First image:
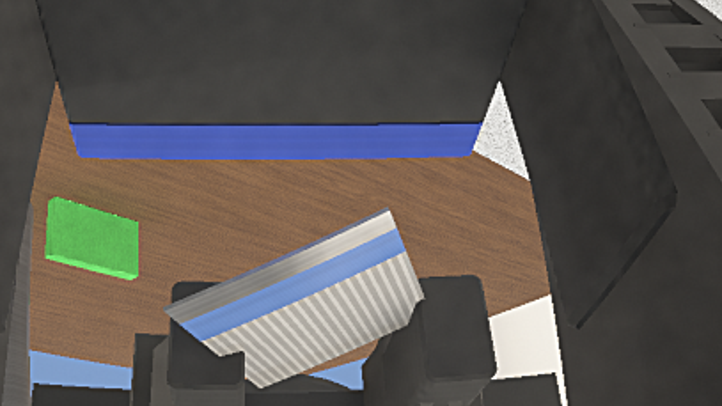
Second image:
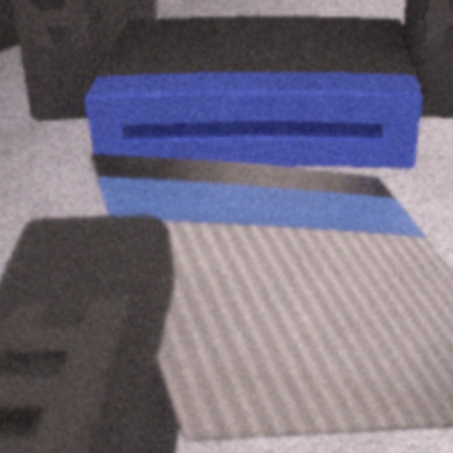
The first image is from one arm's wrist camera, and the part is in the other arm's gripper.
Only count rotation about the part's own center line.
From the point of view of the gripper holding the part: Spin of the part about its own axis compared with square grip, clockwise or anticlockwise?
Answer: clockwise
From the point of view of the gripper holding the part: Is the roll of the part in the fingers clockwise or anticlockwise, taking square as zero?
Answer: clockwise
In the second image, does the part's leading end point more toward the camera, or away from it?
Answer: away
